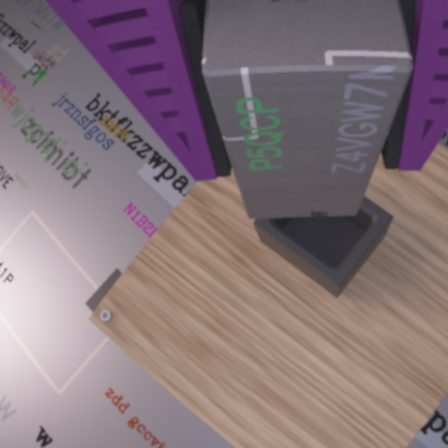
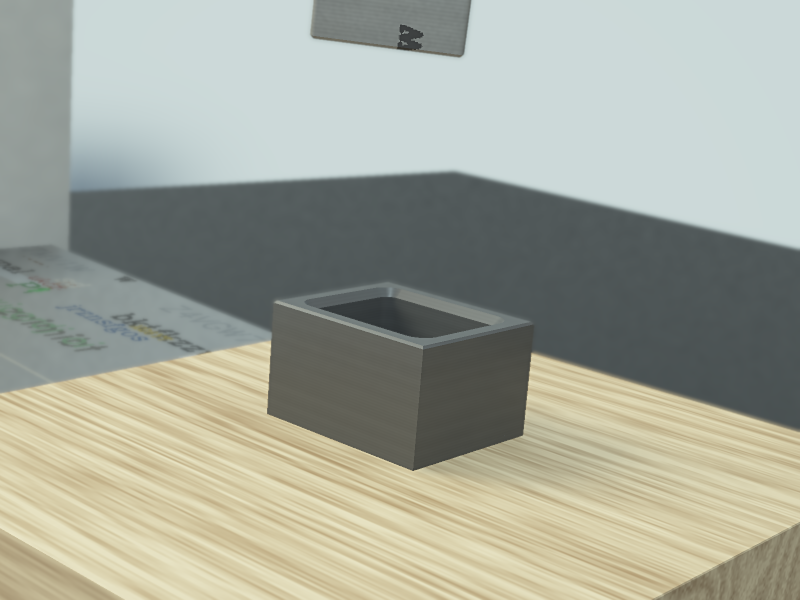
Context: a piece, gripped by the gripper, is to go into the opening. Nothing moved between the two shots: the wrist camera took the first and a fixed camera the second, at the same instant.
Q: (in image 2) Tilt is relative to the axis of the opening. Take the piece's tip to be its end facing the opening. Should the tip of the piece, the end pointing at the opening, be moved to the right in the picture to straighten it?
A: Yes

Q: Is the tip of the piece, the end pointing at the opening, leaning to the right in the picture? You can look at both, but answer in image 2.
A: No

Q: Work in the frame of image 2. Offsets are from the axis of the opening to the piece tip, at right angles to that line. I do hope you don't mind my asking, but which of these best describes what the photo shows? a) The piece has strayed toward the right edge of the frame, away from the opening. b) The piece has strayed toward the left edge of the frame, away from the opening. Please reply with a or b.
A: b

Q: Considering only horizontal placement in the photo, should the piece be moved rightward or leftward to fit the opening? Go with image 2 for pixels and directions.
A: It should be moved rightward.

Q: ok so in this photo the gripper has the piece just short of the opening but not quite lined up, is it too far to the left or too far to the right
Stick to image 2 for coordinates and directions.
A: too far to the left

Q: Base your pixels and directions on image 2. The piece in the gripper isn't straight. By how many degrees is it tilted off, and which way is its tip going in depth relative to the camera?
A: 2°, tip away from the camera

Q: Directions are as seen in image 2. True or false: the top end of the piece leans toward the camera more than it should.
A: True

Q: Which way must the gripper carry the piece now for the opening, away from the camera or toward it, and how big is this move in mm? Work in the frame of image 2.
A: Away from the camera, 6 mm.

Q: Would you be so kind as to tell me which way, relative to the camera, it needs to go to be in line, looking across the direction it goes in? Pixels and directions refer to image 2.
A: Away from the camera

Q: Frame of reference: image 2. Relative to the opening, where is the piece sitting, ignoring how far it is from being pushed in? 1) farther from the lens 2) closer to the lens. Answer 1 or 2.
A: 2
